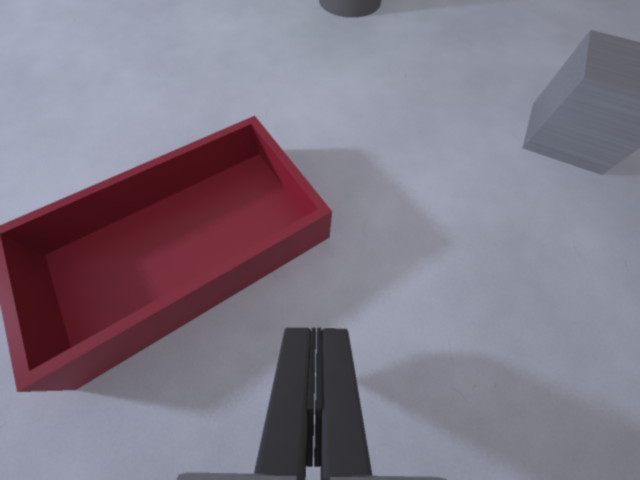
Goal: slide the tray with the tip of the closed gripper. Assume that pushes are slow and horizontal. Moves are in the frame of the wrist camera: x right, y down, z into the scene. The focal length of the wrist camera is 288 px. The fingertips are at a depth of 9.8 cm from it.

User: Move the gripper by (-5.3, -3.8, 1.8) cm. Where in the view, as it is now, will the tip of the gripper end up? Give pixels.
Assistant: (184, 238)

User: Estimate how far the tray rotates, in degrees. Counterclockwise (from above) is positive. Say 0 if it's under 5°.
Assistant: 0

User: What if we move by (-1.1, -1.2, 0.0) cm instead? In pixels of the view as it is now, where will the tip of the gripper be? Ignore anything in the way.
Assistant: (282, 314)

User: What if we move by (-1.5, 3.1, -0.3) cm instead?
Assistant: (271, 448)

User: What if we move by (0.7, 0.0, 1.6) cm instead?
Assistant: (334, 334)
